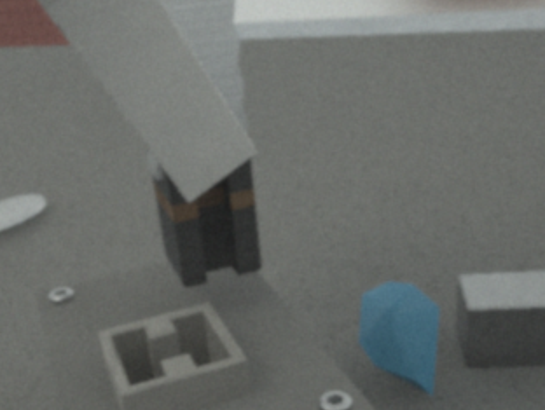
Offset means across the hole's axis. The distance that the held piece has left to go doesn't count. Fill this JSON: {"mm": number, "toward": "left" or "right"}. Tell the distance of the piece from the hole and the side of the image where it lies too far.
{"mm": 10.7, "toward": "right"}
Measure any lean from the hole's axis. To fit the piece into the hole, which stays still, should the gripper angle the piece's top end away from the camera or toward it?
Angle the top end 1.5 degrees toward the camera.
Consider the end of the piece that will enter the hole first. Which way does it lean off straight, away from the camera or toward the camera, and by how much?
Toward the camera, 1.5°
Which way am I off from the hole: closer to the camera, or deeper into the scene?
Deeper into the scene.
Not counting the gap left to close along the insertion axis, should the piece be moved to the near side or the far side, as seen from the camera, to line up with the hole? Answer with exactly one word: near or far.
near
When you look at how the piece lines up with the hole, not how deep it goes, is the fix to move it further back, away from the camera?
No
